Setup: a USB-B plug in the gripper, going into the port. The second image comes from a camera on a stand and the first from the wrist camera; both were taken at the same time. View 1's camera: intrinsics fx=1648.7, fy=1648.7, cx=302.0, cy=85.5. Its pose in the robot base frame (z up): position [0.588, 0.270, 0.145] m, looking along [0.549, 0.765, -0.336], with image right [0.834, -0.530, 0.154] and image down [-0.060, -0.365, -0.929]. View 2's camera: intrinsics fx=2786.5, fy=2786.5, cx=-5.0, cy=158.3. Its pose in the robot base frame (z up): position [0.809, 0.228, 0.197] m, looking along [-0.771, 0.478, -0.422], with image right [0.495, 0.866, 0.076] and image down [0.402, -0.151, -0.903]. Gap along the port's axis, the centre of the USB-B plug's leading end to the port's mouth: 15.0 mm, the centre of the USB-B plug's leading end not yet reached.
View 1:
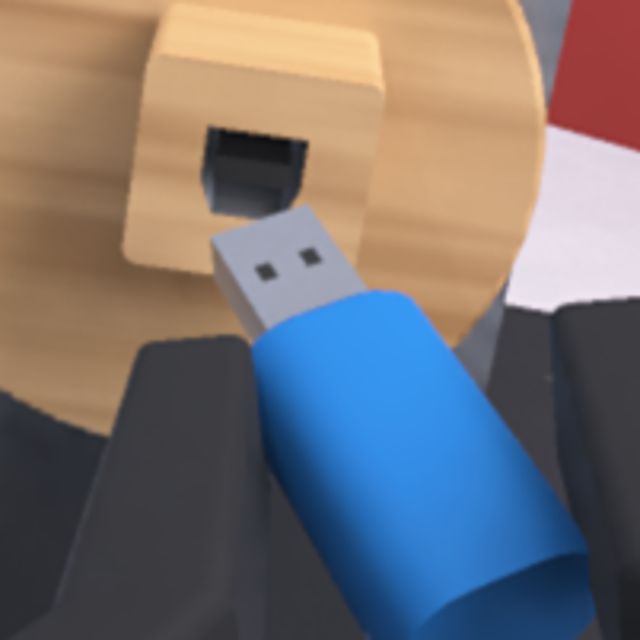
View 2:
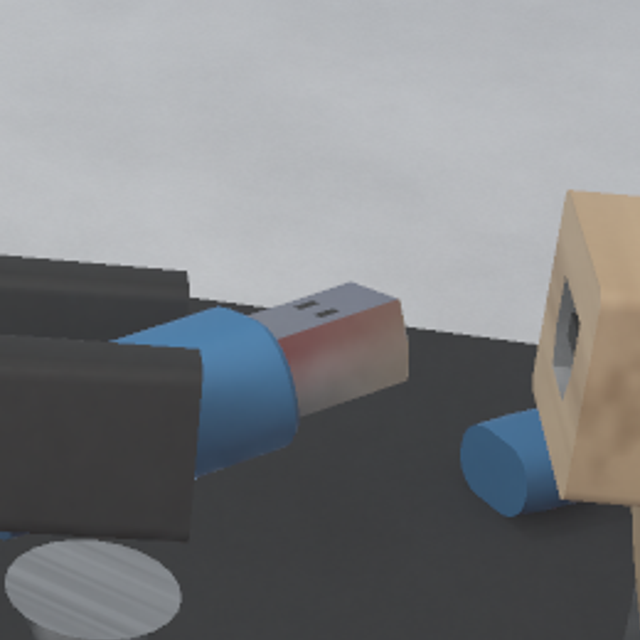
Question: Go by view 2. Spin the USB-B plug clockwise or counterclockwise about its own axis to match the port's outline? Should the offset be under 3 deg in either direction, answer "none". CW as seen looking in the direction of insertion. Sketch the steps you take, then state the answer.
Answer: Across its tip, its midline runs from (377,289) to (392,372)
Matched to the port, that would run from (383,292) to (386,368)
So it's rolled about 15° counterclockwise
So: Clockwise

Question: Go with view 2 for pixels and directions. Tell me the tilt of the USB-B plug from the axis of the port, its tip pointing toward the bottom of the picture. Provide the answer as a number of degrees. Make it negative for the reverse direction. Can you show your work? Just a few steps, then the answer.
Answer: Tip at (385,331)
10 mm back along its center line: (278,366)
If it were straight, that would be at (264,320)
The difference has a component of 44.8 px toward the bottom of the picture
At about 12.24 px/mm, that's 44.8 / 12.24 = 3.7 mm
Its tail end leans asin(3.7 / 10) = 22° that way, so its tip points toward the top of the picture
So: -22

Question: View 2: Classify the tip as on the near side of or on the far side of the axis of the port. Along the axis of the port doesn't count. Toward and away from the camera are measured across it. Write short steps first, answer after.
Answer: View 2: tip at (385,331), port at (565,341)
View 1: tip at (260,254), port at (251,176)
Let g be the gap along the axis, d the offset away from view 2's camera, and s the offset downward in view 2
s ≈ 0.5 mm
In view 2 it looks 14.5 mm out along the axis: 0.98 g + 0.19 d = 14.5
In view 1 it looks 1.2 mm across the axis (right is positive): -0.92 d + 0.4 s = 1.2
Solving: g = 15.0 mm, d = -1.1 mm
So: Near side

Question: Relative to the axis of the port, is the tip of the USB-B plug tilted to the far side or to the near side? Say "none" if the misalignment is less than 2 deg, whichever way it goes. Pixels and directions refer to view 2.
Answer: Far side

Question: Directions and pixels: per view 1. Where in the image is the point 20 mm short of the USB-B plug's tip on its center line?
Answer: (377,433)

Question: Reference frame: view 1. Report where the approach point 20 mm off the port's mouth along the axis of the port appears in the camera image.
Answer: (243,282)

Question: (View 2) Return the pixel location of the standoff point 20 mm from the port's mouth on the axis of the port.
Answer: (323,319)

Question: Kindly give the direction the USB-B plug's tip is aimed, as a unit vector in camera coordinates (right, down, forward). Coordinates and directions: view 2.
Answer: [0.91, -0.27, 0.32]

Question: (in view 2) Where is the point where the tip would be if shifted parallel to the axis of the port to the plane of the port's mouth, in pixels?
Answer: (567,347)

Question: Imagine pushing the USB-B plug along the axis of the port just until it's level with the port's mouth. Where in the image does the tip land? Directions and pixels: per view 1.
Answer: (265,177)

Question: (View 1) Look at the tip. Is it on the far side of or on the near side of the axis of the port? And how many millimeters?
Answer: 0.0 mm

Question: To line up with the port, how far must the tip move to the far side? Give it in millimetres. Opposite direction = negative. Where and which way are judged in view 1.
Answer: 0.0

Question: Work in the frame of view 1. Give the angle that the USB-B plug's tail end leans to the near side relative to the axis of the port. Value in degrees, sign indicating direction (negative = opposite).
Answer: -14

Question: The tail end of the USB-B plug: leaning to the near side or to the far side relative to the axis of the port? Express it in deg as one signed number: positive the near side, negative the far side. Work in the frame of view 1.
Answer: -14
